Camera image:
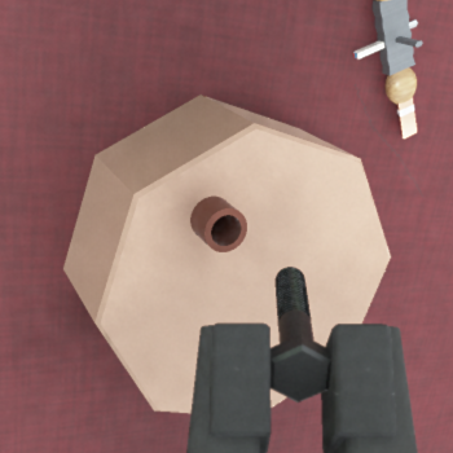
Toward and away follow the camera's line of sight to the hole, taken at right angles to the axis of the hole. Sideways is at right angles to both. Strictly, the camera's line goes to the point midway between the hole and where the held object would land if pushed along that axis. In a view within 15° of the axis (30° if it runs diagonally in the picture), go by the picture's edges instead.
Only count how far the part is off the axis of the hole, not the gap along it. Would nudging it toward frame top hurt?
Yes
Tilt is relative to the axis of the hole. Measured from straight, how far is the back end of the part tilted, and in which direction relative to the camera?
18°, toward the camera
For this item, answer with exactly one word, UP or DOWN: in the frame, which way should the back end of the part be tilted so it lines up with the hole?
UP
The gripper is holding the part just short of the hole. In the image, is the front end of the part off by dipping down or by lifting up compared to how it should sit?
up
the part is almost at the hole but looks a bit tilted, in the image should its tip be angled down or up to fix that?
its tip should be angled down.
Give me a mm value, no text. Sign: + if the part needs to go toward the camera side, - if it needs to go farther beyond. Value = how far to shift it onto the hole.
-1
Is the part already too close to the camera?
Yes
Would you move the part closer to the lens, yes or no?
No
